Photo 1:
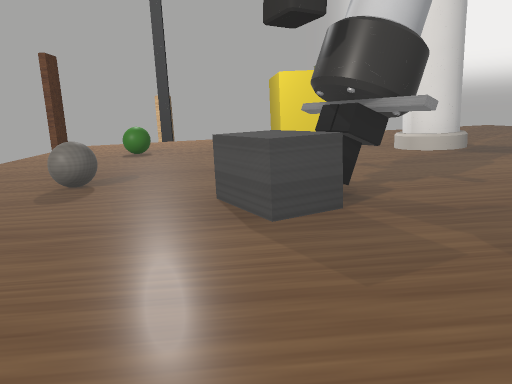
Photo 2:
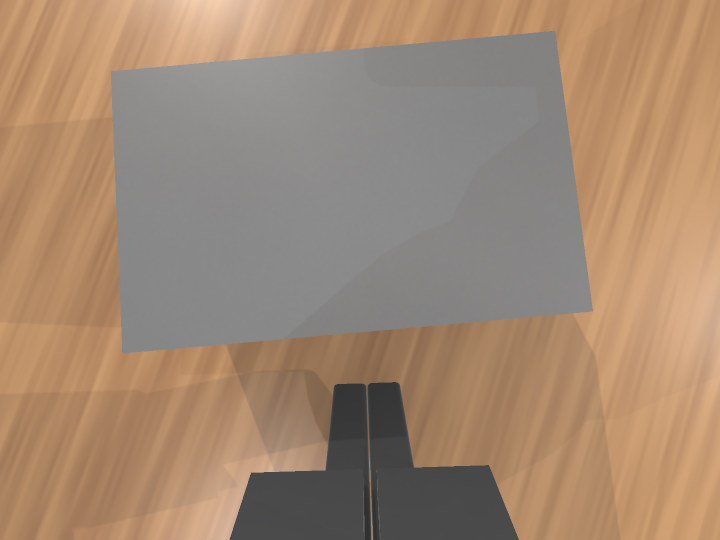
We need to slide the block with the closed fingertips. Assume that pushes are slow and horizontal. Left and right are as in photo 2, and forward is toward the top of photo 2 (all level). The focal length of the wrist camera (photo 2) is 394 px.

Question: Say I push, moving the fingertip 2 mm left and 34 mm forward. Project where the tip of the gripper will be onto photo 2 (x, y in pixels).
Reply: (358, 274)

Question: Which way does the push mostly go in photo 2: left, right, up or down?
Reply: up

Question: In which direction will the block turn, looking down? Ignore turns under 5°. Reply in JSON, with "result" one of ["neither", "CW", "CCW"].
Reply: {"result": "neither"}
